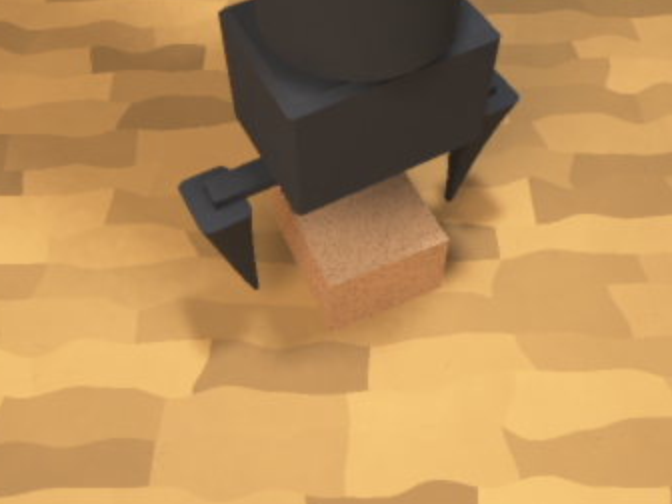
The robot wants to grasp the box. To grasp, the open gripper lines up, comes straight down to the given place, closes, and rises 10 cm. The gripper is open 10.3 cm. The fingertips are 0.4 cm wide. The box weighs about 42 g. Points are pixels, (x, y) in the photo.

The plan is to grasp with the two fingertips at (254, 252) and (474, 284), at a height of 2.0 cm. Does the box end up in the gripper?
No.
